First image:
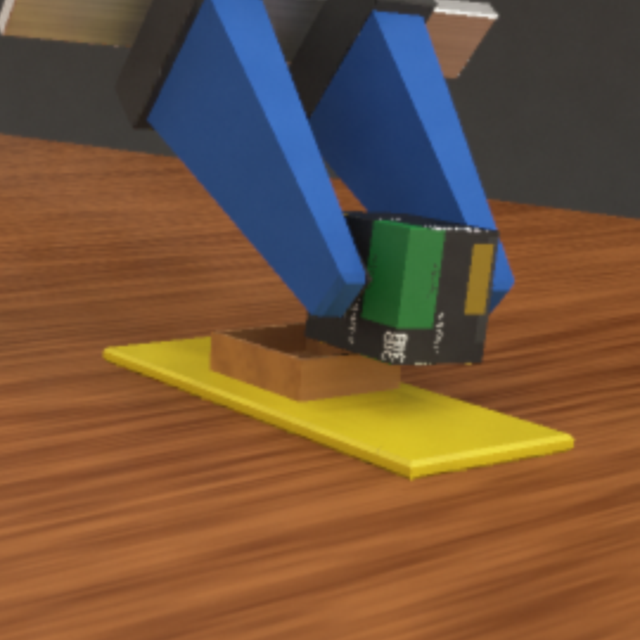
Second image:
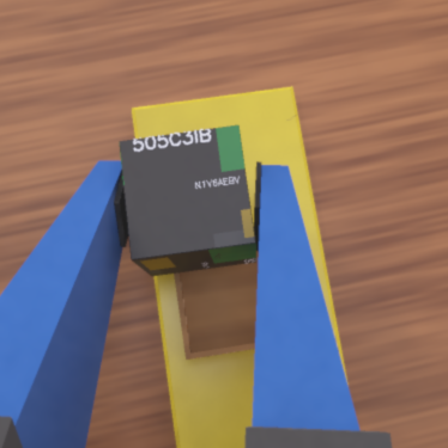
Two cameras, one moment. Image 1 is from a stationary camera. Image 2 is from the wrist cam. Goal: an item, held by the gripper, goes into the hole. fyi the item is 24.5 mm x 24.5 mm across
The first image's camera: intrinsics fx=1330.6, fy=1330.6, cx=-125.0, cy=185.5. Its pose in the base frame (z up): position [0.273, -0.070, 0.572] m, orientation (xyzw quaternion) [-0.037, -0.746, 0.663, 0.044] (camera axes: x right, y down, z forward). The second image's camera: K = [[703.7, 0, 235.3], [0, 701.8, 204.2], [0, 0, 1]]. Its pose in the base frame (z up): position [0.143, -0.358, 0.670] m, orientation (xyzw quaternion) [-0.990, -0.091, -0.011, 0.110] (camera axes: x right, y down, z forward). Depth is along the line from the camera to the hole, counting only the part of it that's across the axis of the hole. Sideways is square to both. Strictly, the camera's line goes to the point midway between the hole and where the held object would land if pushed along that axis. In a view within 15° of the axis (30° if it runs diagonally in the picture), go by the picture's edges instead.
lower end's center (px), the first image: (391, 350)
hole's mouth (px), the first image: (304, 339)
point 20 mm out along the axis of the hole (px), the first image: (309, 249)
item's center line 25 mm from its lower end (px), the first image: (406, 230)
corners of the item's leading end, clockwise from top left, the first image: (304, 336), (390, 336), (482, 363), (392, 365)
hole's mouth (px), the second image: (237, 289)
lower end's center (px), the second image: (197, 218)
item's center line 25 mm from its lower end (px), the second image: (187, 193)
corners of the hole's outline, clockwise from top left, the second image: (175, 244), (281, 228), (300, 335), (190, 353)
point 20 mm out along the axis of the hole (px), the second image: (241, 280)
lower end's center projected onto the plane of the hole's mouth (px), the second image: (197, 219)
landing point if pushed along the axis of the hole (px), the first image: (390, 355)
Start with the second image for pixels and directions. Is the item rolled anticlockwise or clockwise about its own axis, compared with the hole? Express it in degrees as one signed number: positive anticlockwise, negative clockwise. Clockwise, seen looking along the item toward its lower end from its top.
-1
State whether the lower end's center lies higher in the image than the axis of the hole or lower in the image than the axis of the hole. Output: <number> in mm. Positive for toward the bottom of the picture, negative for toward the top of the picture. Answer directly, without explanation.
-16.6
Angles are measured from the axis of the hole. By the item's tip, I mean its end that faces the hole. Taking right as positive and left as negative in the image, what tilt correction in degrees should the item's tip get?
-4°
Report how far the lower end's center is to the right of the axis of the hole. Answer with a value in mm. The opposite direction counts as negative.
-9.3
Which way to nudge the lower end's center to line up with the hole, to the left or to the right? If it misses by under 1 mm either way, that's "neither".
right
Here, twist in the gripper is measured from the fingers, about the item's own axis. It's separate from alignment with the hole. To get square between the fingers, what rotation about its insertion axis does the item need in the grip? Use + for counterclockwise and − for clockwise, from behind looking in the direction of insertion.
-10°
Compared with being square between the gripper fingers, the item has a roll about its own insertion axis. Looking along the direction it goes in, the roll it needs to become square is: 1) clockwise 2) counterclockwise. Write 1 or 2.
1
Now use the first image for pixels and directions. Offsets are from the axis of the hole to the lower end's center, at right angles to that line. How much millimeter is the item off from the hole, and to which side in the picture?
17.4 mm to the right
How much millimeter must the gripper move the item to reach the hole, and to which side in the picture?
17.4 mm to the left
